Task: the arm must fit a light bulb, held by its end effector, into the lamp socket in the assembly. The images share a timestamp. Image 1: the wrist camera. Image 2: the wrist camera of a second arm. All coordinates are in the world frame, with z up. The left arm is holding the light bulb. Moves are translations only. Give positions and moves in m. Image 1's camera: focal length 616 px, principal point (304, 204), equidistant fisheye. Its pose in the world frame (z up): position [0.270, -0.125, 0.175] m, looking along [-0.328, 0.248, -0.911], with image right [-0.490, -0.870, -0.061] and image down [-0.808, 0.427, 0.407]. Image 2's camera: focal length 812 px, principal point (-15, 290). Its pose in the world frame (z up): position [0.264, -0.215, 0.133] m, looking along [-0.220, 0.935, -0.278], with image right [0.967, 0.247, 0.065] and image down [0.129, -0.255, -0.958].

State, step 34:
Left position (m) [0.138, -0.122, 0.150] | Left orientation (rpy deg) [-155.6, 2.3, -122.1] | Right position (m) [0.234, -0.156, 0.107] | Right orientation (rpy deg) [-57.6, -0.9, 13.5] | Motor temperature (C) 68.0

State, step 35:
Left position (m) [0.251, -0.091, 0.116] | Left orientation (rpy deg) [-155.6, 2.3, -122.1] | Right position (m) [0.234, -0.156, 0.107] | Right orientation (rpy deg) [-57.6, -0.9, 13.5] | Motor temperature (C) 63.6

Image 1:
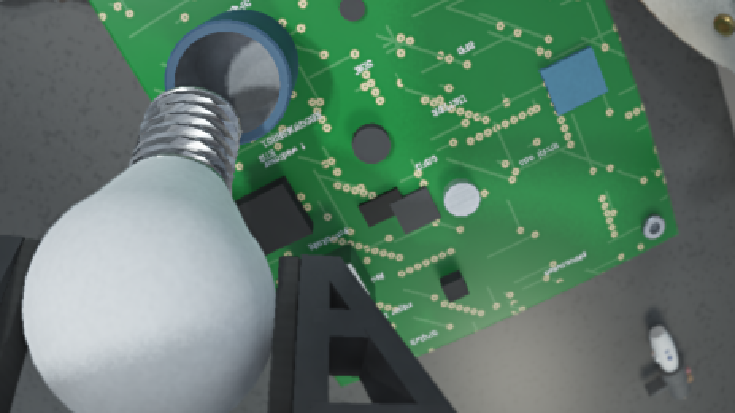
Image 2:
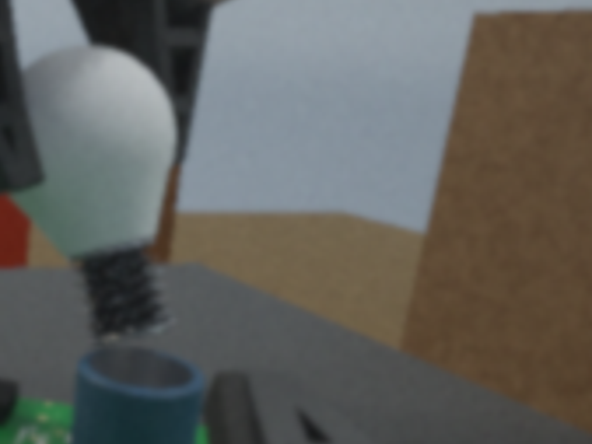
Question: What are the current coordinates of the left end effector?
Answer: [0.251, -0.091, 0.116]
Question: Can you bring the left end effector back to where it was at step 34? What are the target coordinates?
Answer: [0.138, -0.122, 0.150]
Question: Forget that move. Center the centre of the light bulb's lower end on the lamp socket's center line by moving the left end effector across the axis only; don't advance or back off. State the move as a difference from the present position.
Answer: [0.002, -0.006, 0.000]
